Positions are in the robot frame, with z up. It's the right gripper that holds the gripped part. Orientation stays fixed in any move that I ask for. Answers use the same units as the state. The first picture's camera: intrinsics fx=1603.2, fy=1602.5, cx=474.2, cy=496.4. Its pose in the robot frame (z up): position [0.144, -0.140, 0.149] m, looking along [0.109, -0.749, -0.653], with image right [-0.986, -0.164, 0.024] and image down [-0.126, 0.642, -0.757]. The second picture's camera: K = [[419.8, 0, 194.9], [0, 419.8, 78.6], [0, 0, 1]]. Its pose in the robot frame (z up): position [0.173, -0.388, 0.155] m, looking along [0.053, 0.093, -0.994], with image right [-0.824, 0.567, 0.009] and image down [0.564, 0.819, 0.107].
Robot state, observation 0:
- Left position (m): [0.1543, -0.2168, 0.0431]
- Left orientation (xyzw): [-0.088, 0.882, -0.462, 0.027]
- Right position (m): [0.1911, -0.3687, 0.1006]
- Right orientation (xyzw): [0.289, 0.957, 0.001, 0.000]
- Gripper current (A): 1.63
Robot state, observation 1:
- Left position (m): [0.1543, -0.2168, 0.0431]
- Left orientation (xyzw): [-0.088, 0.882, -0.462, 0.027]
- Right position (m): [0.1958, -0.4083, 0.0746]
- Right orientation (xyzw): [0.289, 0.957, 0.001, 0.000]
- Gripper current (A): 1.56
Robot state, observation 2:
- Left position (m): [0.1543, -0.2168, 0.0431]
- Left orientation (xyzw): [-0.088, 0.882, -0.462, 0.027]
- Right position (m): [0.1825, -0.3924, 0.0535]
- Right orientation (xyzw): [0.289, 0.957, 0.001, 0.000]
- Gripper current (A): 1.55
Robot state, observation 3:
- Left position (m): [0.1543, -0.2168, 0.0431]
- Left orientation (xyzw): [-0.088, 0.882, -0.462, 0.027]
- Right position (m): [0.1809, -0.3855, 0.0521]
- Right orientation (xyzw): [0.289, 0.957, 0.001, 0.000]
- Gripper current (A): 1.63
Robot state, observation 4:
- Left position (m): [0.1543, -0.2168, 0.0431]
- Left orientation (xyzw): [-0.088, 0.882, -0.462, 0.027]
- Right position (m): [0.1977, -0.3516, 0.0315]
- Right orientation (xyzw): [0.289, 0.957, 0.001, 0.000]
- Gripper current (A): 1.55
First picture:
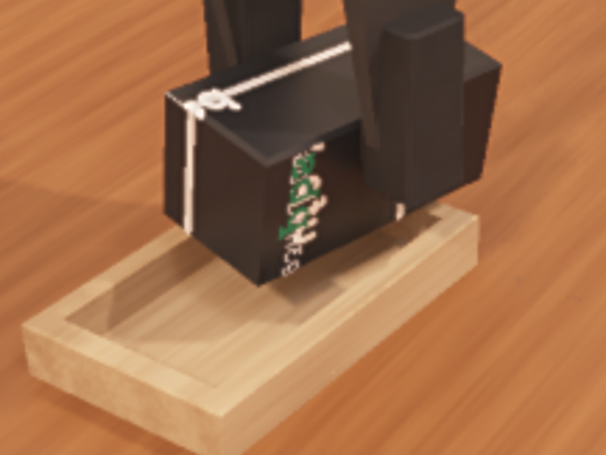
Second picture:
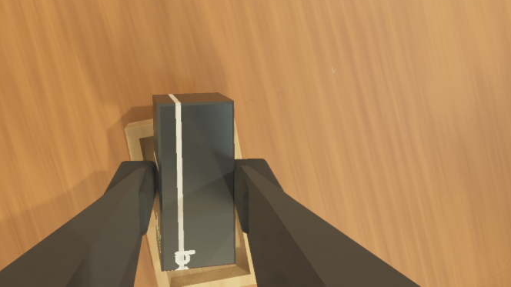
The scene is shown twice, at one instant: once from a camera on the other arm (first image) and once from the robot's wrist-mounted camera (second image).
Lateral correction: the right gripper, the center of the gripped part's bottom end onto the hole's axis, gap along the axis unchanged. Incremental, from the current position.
[0.0067, 0.0151, 0.0000]
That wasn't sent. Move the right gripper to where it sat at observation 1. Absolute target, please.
[0.1958, -0.4083, 0.0746]
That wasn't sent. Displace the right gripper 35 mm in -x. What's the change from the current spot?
[-0.0350, 0.0000, 0.0000]
